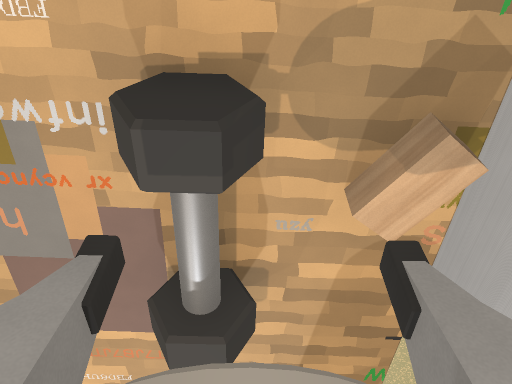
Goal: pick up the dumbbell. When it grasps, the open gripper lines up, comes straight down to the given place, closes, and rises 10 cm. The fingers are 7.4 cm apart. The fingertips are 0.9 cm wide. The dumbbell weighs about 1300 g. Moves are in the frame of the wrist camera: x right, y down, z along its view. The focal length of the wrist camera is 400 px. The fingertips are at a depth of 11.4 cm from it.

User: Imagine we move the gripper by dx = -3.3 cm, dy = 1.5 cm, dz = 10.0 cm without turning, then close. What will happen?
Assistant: It slips out of the fingers as they lift.

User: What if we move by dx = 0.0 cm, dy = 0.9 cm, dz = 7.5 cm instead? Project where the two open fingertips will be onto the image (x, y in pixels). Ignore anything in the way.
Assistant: [175, 245] and [331, 247]

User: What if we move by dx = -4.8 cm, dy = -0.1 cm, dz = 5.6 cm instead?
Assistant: [53, 227] and [227, 231]
